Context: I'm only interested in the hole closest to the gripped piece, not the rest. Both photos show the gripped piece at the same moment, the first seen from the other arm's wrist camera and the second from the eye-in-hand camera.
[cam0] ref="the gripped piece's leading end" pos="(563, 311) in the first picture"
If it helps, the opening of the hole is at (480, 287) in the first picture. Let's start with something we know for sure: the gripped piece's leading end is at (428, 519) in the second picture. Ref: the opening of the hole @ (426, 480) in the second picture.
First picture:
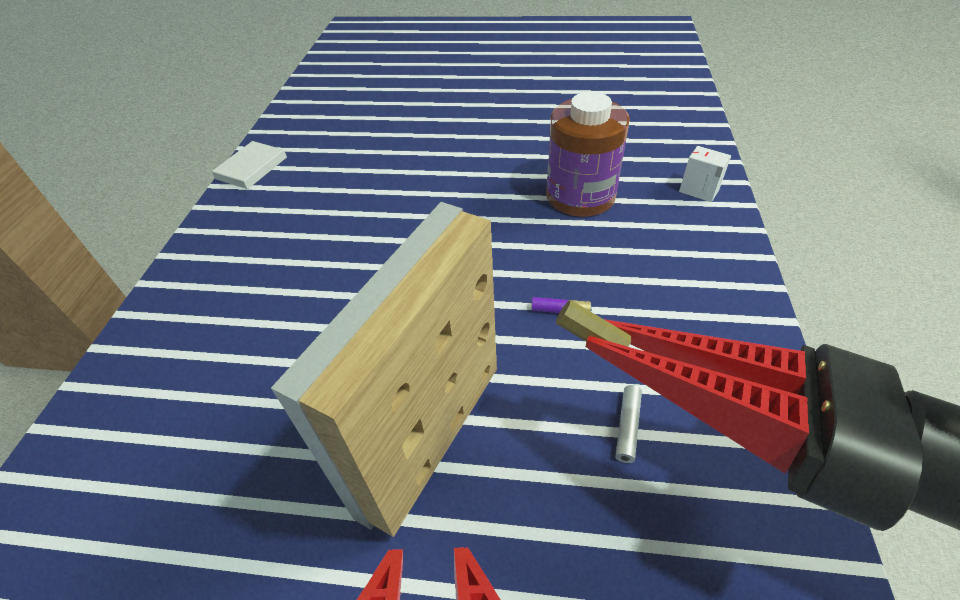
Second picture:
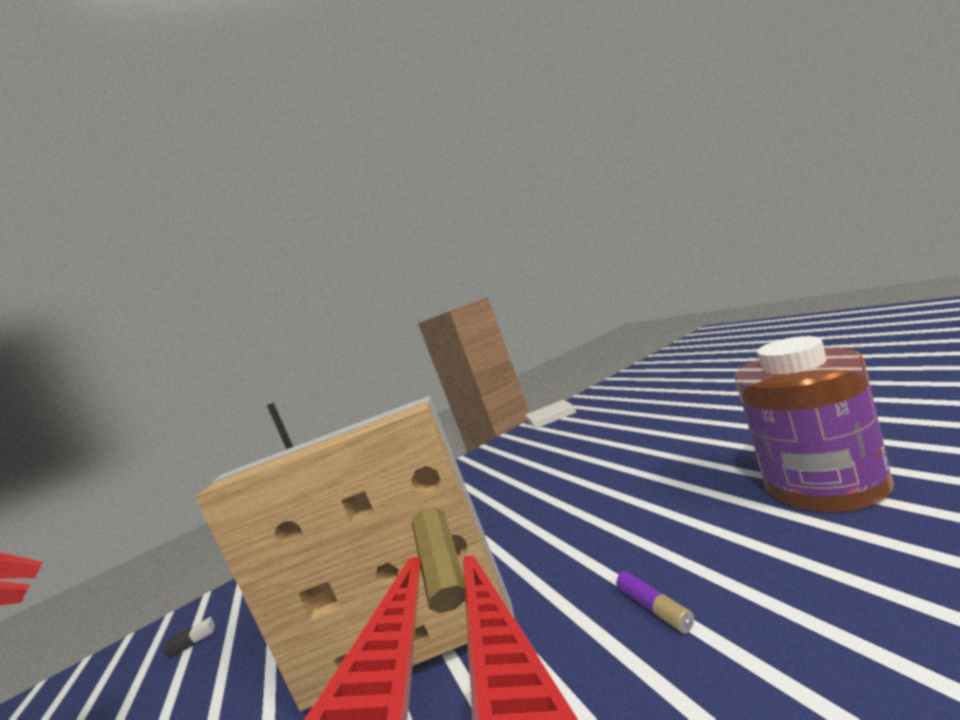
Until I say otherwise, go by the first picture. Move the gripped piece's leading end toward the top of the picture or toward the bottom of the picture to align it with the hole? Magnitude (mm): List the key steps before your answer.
Tip at (563, 311), hole at (480, 287)
Gap along the axis ≈ 46.1 mm
Pushed straight in, it lands at (483, 282)
Its miss has a component of 5.3 px toward the top of the picture
Scale that way ≈ 1.86 px/mm
Offset = 5.3 / 1.86 = 2.8 mm
Final answer: Down, 2.8 mm
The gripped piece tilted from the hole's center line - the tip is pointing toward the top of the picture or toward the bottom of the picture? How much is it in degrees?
Up, 11 degrees
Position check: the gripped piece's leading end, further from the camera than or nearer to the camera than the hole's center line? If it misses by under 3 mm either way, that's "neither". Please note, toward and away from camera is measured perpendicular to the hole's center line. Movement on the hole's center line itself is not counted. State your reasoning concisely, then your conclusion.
The first picture: tip at (563, 311), hole at (480, 287)
The second picture: tip at (428, 519), hole at (426, 480)
Let g be the gap along the axis, d the offset away from the first picture's camera, and s the offset downward in the first picture
s ≈ -2.8 mm
In the first picture it looks 43.7 mm out along the axis: 0.94 g + 0.35 d = 43.7
In the second picture it looks 2.8 mm across the axis (right is positive): 0.91 d - 0.41 s = 2.8
Solving: g = 45.8 mm, d = 1.8 mm
Final answer: neither
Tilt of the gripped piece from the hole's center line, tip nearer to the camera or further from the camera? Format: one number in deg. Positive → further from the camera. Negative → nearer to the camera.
-22
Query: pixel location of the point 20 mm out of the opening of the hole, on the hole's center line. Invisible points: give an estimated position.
(514, 299)
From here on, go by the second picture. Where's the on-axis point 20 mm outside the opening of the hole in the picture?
(424, 496)
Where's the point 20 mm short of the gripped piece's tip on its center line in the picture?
(438, 560)
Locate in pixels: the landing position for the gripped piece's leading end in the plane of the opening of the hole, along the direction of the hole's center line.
(431, 477)
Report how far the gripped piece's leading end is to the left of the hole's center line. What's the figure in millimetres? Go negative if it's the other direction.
-2.8
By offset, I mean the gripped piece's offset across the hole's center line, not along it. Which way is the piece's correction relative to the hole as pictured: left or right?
Left
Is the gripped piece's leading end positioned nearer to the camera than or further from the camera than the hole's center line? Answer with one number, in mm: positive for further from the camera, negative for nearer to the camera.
-1.8
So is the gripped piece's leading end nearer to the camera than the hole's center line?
Yes
